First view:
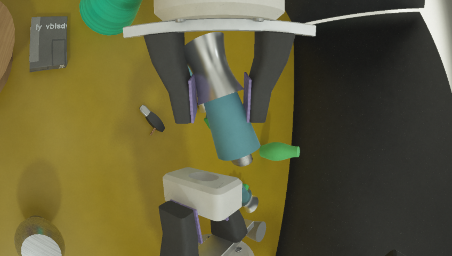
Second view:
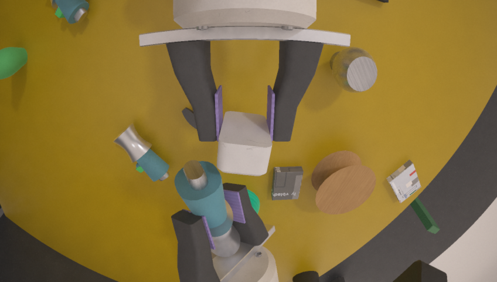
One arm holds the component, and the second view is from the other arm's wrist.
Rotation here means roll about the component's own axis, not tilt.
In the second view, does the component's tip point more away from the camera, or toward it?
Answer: Toward
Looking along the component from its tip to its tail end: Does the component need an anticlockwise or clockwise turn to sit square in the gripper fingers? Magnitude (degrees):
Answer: Anticlockwise, 25.8°
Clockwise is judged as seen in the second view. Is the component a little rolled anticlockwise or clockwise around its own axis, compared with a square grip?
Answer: Clockwise
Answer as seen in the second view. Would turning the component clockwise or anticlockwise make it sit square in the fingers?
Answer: Anticlockwise
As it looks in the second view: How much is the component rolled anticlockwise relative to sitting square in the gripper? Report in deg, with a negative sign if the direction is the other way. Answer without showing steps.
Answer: -25.8
